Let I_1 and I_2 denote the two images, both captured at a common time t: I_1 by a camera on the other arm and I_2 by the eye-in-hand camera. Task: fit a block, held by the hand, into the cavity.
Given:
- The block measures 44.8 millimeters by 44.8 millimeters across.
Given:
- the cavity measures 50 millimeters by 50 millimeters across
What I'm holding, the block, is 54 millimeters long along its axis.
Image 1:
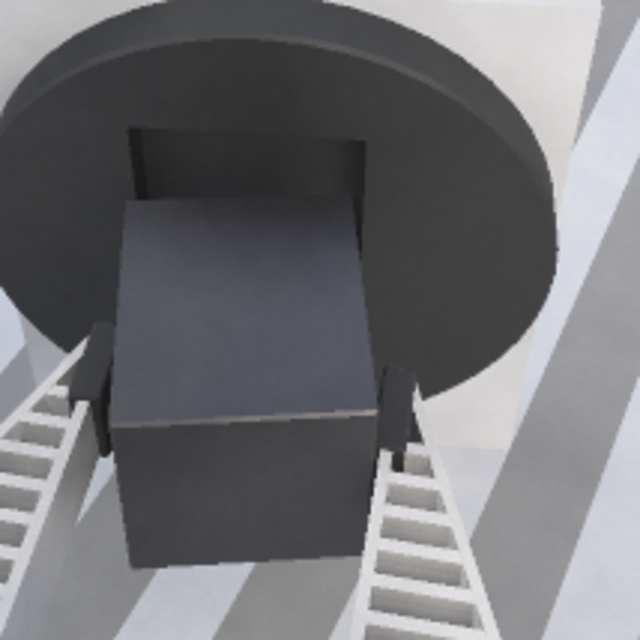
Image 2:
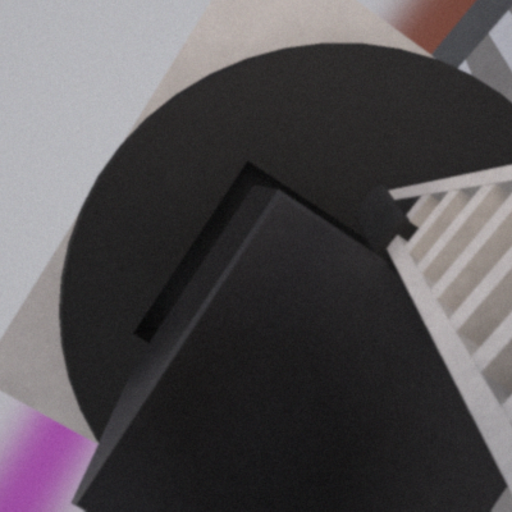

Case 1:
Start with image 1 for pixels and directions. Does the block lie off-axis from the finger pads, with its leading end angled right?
No
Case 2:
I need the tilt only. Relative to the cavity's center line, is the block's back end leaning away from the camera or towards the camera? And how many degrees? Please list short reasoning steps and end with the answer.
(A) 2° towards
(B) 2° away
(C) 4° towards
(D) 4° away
If it were straight, the block would be seen about 51° from end-on
It's seen about 47° from end-on
Its back end leans 51 - 47 = 4° towards the camera, so its leading end points away from the camera
Answer: C
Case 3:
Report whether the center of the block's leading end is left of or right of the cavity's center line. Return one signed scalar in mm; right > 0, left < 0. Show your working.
Leading end at (241, 271), cavity at (249, 214)
Gap along the axis ≈ 16.1 mm
Pushed straight in, it lands at (250, 215)
Its miss has a component of 0.5 px right
Scale that way ≈ 4.53 px/mm
Offset = 0.5 / 4.53 = 0.1 mm
Answer: 0.1
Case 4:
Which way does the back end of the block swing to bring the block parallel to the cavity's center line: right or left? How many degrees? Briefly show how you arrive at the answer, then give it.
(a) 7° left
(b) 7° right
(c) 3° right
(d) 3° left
Leading end at (241, 271)
50 mm back along its center line: (246, 476)
If it were straight, that would be at (209, 485)
The difference has a component of 35.5 px right
At about 5.54 px/mm, that's 35.5 / 5.54 = 6.4 mm
Its back end leans asin(6.4 / 50) = 7° that way, so its leading end points left
Answer: a
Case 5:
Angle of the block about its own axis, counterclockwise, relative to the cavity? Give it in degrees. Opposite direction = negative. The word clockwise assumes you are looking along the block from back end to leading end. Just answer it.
0
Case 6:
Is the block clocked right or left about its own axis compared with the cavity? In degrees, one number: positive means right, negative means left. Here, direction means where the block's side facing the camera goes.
0
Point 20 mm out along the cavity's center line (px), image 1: (239, 285)
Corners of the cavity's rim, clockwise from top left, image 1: (126, 126), (367, 140), (358, 293), (146, 280)
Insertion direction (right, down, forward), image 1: [0.06, -0.67, 0.74]
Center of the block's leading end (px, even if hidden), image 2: (282, 331)
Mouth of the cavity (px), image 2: (277, 304)
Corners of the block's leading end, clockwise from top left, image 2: (254, 189), (421, 300), (310, 467), (139, 362)
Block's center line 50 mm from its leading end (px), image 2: (324, 431)
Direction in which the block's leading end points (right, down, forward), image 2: [-0.07, -0.06, 1.00]
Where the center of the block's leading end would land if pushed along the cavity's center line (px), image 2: (277, 304)
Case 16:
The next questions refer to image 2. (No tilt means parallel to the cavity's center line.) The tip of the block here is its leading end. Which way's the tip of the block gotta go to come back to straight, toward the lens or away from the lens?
Toward
